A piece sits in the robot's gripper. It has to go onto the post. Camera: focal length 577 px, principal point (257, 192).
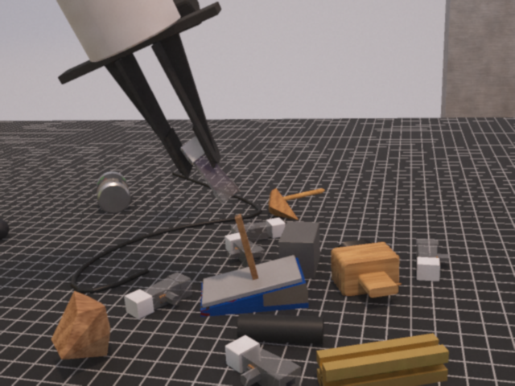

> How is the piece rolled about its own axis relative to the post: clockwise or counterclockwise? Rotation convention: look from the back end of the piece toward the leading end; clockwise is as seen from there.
counterclockwise
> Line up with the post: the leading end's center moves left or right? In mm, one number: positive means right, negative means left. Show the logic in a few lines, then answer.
Leading end at (230, 197), post at (237, 216)
Gap along the axis ≈ 16.1 mm
Pushed straight on, it lands at (236, 217)
Its miss has a component of 1.6 px left
Scale that way ≈ 1.35 px/mm
Offset = 1.6 / 1.35 = 1.2 mm
=> 1.2
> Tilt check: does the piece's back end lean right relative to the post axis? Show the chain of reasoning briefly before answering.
Leading end at (230, 197)
30 mm back along its center line: (205, 164)
If it were straight, that would be at (219, 158)
The difference has a component of 15.8 px left
At about 1.39 px/mm, that's 15.8 / 1.39 = 11.4 mm
Its back end leans asin(11.4 / 30) = 22° that way, so its leading end points right
=> no
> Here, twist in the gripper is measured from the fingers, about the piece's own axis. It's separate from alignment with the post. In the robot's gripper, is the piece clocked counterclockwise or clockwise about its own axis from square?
counterclockwise
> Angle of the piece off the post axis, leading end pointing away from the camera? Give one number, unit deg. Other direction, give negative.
-16
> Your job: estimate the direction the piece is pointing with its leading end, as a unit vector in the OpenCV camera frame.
[0.62, 0.79, 0.06]
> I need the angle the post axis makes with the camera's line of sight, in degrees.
70 degrees
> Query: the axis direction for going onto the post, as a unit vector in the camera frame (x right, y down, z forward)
[0.25, 0.92, 0.32]
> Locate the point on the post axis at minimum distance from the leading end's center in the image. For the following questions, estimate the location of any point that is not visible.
(232, 196)
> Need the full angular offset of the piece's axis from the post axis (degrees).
27 degrees
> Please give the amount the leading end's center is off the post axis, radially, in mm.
1.4 mm
